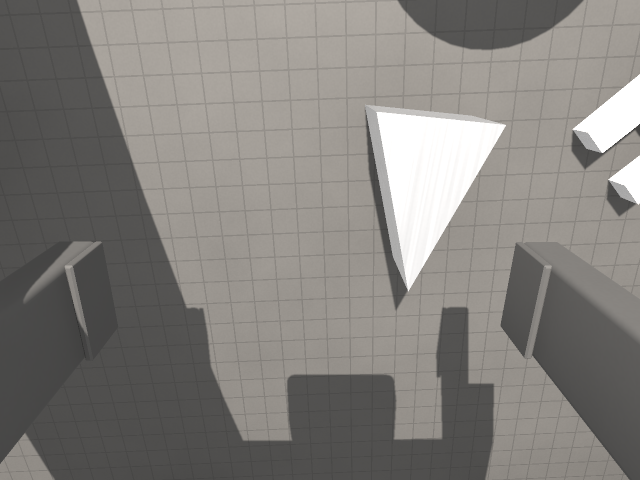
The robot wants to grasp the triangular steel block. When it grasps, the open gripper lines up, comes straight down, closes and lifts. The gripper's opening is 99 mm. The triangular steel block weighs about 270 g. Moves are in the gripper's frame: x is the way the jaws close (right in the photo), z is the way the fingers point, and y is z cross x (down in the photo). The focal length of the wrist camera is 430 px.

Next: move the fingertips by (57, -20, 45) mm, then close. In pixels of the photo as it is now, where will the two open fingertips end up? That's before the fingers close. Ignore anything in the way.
(335, 168) and (629, 169)

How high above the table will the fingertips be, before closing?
20 mm

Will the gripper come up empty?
No.

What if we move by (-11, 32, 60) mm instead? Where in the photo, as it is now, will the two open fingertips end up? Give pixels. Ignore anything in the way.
(162, 287) and (405, 287)

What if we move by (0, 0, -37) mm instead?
(16, 387) and (597, 383)

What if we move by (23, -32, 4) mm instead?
(195, 153) and (620, 155)

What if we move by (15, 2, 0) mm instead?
(173, 294) and (563, 293)
